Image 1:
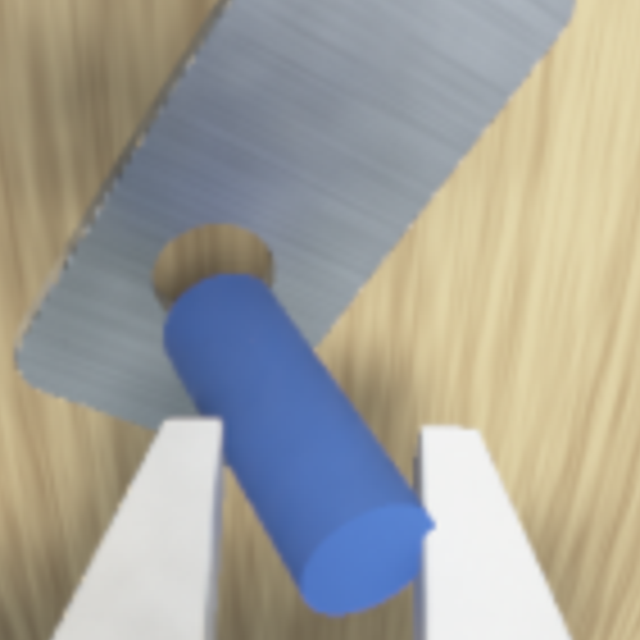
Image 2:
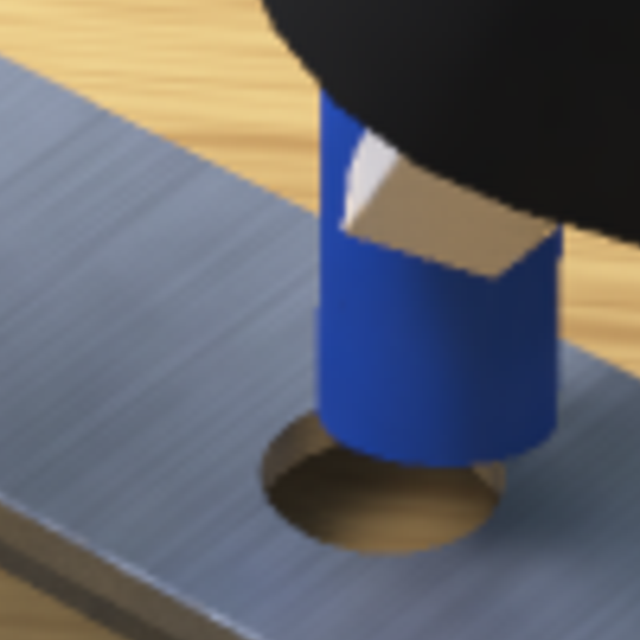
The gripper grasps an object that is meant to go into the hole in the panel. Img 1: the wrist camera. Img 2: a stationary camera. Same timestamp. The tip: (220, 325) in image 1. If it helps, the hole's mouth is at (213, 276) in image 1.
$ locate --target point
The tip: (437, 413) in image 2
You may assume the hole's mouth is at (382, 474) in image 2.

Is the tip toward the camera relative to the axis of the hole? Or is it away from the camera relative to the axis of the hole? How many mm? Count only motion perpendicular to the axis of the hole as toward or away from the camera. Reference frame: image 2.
0.4 mm toward

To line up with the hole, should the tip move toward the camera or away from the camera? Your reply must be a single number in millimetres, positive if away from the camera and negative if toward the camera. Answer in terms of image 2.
0.4

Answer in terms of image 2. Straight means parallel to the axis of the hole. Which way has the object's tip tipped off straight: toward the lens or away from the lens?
Toward the lens, by 13°.

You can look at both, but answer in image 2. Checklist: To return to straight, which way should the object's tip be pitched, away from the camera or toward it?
The tip should be pitched 13° away from the camera.
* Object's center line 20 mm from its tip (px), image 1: (279, 418)
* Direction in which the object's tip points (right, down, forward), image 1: [-0.42, -0.61, 0.67]
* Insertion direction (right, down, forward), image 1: [-0.20, -0.66, 0.72]
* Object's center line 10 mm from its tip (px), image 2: (439, 283)
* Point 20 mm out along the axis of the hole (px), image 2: (381, 250)
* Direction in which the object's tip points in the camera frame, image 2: [0.05, 0.94, 0.34]
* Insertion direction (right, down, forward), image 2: [0.10, 0.84, 0.54]
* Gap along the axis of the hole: 6.0 mm
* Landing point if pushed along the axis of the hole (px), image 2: (436, 479)
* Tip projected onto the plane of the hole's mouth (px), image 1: (214, 299)
